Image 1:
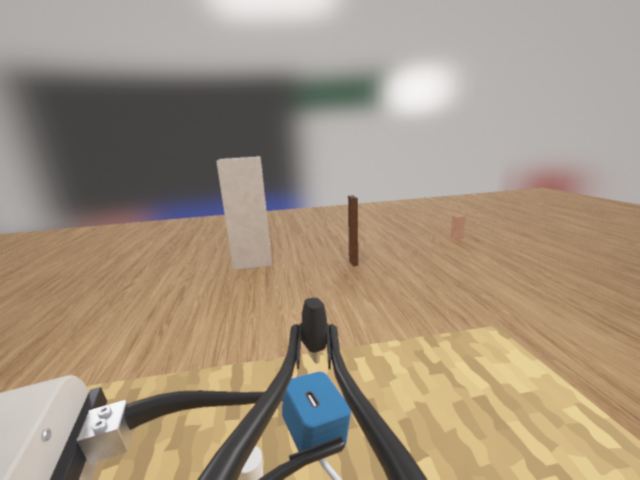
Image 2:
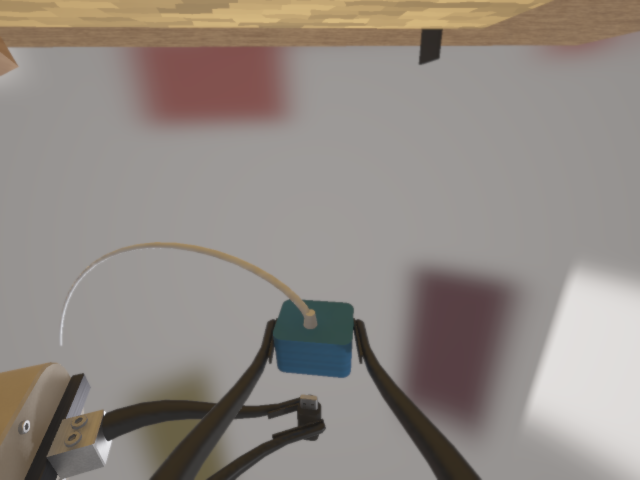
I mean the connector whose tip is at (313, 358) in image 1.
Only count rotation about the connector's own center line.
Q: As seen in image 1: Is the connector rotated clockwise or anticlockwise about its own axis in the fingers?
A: Anticlockwise

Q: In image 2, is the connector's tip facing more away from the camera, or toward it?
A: Toward

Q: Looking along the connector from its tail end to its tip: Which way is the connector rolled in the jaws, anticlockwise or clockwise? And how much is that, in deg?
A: 26° anticlockwise
